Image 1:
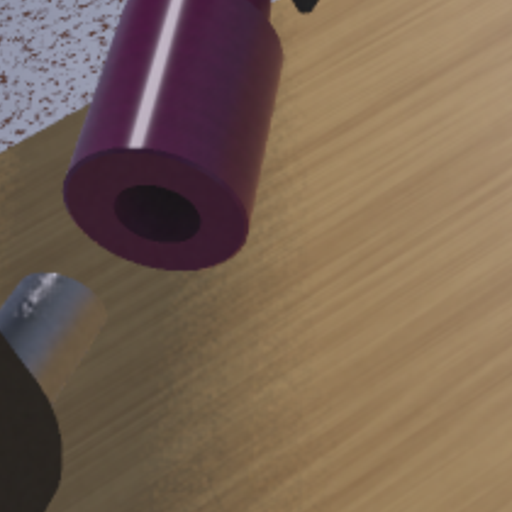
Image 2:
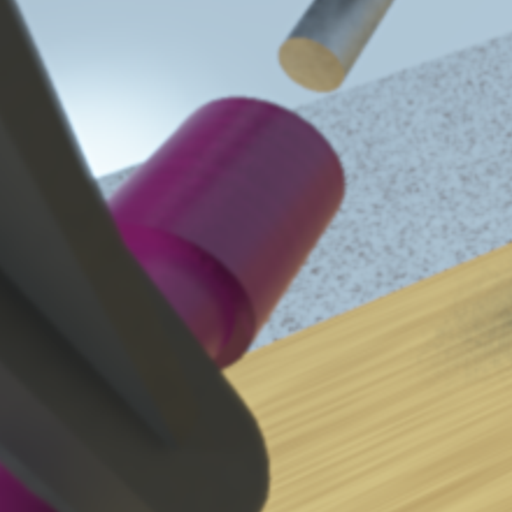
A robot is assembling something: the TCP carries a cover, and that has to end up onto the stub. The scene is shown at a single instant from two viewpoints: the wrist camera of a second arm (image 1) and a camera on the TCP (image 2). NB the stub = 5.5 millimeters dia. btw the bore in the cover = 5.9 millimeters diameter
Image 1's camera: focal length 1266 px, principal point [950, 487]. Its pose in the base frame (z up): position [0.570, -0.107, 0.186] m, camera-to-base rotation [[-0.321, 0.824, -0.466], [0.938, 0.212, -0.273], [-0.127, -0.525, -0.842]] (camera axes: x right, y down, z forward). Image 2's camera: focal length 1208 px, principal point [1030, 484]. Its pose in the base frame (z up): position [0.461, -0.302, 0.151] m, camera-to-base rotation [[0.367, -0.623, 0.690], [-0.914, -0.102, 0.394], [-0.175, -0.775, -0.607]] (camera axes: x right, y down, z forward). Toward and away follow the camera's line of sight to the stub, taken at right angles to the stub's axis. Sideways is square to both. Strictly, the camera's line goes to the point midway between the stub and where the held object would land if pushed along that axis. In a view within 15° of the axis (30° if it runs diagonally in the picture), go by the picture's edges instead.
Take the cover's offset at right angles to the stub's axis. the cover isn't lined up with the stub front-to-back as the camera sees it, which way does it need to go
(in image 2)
forward, toward the camera
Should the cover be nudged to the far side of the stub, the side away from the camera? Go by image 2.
No
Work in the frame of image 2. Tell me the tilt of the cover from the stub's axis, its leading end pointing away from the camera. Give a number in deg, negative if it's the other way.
10
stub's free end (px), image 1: [62, 303]
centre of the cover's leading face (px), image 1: [157, 214]
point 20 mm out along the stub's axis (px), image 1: [170, 149]
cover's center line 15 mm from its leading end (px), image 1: [189, 98]
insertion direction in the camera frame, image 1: [0.04, 0.73, -0.68]
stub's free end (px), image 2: [311, 65]
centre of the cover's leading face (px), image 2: [265, 166]
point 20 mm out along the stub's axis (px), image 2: [225, 192]
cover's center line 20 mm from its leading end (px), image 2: [172, 282]
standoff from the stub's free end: 13.4 mm
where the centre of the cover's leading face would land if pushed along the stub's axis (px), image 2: [318, 84]
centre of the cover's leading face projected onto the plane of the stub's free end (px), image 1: [85, 322]
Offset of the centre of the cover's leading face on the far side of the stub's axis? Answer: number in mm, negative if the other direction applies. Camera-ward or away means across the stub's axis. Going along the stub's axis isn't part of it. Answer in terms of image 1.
0.7
